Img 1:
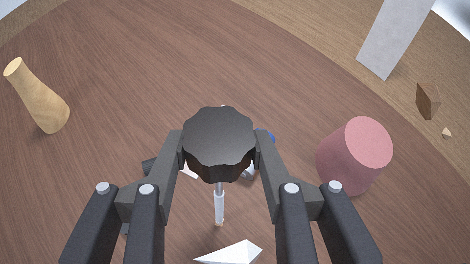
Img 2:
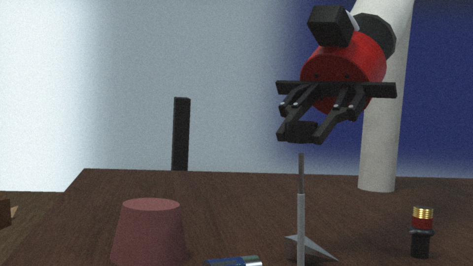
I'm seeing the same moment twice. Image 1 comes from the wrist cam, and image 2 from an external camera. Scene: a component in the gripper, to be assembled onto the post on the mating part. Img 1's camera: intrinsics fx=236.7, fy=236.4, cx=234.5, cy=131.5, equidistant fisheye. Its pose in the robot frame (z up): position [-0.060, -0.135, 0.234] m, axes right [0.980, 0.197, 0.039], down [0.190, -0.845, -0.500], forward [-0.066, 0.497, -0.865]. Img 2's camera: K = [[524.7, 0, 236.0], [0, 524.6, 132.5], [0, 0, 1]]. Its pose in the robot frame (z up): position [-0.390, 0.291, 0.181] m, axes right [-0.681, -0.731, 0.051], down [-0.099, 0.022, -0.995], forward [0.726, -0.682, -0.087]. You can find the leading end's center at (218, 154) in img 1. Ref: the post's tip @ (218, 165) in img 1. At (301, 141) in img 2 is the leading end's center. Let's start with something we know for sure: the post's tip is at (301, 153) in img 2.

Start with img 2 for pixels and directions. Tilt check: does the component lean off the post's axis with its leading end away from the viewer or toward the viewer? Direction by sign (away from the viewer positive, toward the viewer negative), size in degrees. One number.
0

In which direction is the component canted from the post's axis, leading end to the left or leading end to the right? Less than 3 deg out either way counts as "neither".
neither
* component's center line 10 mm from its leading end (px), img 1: (218, 143)
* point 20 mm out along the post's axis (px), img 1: (218, 145)
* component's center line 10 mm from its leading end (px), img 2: (301, 130)
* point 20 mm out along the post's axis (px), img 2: (301, 132)
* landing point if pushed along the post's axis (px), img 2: (301, 153)
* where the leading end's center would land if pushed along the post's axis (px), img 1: (218, 165)
